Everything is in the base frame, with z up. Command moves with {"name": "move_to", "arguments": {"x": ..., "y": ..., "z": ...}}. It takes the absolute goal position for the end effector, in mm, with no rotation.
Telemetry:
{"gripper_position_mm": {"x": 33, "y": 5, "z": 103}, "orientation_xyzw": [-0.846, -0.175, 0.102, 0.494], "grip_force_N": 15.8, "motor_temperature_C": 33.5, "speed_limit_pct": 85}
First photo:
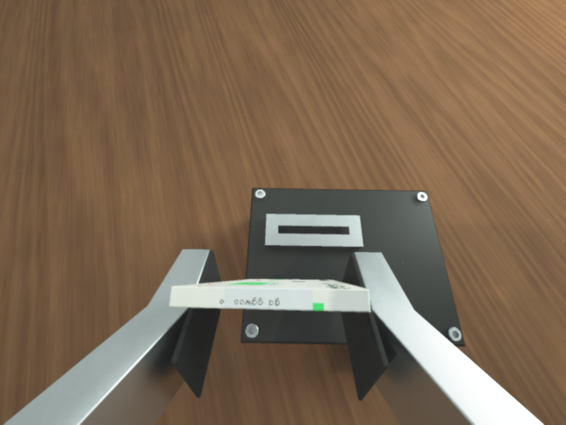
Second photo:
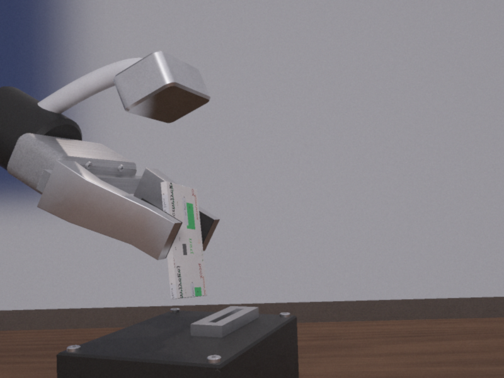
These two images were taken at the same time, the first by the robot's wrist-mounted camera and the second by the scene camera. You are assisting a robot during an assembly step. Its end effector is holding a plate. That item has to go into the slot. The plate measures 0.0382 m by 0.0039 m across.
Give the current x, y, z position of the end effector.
{"x": 33, "y": 5, "z": 103}

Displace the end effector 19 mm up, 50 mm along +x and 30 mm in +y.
{"name": "move_to", "arguments": {"x": 83, "y": 35, "z": 122}}
